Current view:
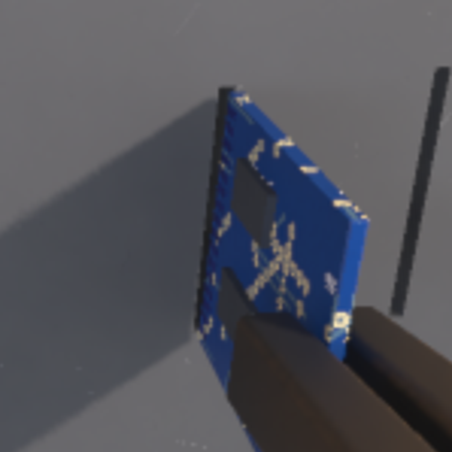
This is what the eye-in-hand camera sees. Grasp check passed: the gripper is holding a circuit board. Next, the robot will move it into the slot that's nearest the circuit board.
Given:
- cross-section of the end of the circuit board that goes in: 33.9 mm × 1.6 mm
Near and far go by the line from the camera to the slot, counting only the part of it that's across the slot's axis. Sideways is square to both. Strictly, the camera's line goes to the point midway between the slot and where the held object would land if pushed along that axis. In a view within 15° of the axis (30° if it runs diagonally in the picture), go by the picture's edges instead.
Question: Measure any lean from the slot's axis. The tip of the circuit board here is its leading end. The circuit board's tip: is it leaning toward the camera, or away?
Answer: away

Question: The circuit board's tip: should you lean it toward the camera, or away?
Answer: toward

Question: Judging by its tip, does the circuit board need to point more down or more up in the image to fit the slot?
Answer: down
